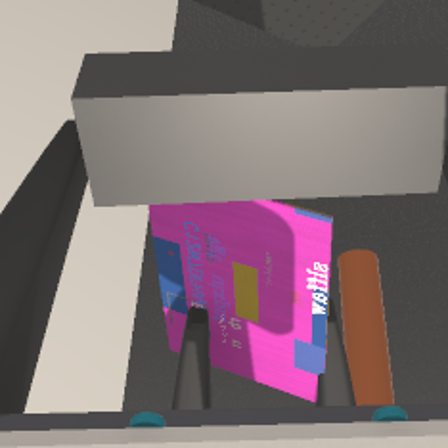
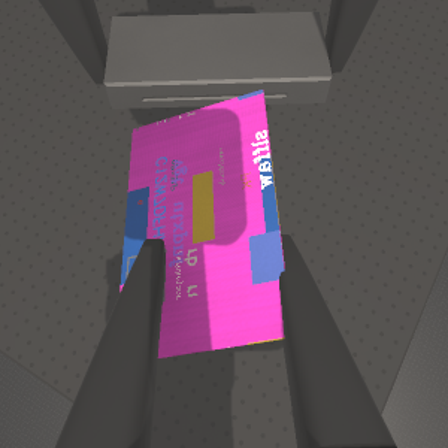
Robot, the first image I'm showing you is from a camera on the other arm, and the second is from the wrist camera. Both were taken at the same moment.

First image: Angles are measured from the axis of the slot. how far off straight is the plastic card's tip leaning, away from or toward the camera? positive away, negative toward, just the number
+2°
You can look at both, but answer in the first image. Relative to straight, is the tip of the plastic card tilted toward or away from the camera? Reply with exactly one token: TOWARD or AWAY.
AWAY
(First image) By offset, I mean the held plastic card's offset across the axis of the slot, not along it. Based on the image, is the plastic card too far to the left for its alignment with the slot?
Yes
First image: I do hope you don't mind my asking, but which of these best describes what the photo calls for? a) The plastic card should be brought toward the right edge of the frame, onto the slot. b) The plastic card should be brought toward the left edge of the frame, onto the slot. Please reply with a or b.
a
